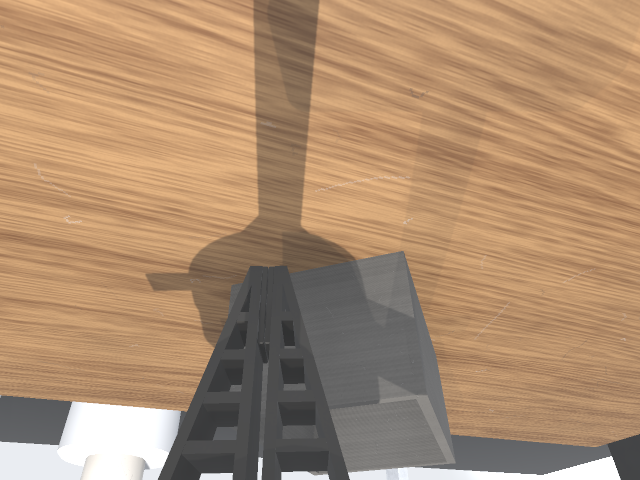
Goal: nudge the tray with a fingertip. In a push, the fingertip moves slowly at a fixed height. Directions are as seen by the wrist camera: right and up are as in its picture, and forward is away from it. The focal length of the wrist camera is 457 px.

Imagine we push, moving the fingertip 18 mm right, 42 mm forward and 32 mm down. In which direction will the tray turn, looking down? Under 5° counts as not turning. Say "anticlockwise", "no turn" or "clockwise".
no turn

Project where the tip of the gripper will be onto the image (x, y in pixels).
(327, 349)

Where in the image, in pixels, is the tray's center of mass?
(351, 369)

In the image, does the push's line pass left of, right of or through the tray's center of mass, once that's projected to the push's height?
Through it
